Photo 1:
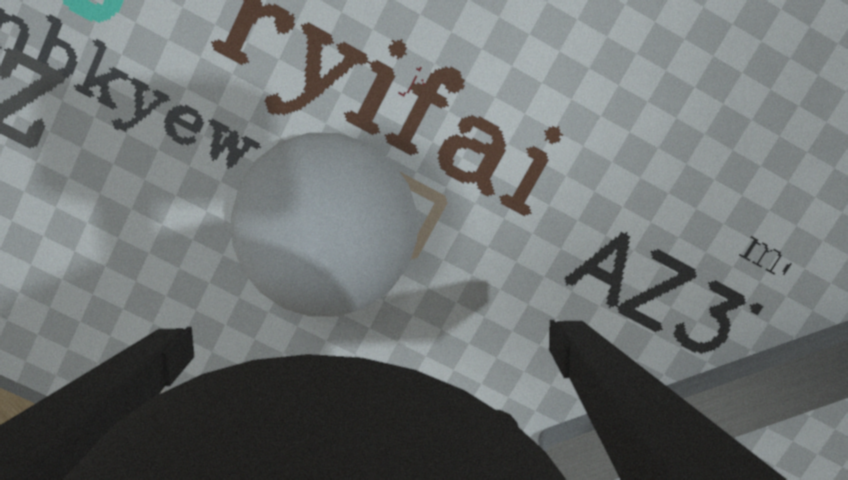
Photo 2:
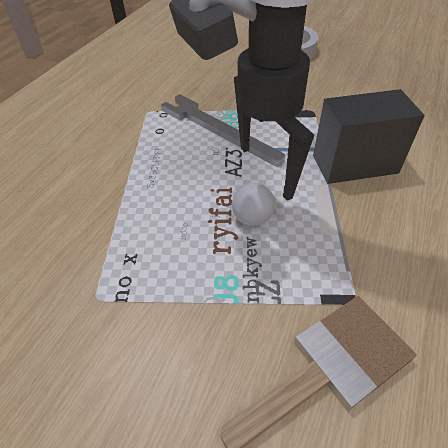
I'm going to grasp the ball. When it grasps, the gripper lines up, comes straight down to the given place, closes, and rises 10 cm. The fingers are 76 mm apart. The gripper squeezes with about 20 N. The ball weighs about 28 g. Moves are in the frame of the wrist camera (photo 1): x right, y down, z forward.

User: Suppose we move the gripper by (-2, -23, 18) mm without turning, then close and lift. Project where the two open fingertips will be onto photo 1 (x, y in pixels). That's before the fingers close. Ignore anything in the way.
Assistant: (211, 233) and (527, 228)

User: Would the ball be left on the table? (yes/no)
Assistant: no
